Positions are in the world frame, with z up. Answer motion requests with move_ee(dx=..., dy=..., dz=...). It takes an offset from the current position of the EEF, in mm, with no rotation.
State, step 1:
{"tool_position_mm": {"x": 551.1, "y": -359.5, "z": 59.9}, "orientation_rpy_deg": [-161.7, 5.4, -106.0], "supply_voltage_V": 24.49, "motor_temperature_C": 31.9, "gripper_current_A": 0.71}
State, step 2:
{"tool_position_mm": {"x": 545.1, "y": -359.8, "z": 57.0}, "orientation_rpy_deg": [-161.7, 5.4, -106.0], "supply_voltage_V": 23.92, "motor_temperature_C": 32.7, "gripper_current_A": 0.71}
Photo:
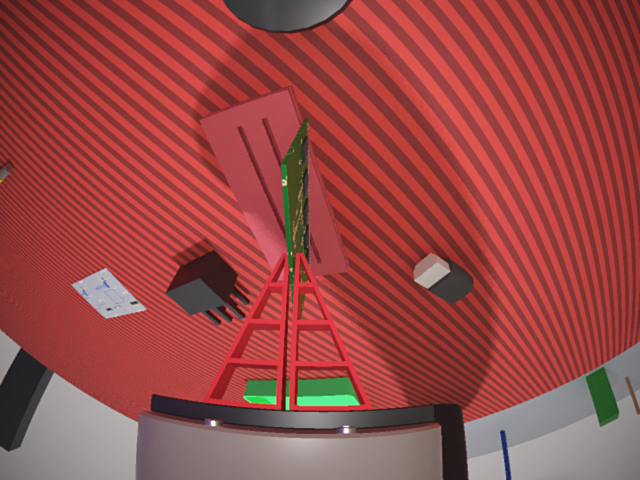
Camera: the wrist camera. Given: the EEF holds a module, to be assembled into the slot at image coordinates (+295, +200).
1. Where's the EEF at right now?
{"x": 545.1, "y": -359.8, "z": 57.0}
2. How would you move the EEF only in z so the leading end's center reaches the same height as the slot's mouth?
move_ee(dx=0.0, dy=0.0, dz=-1.1)
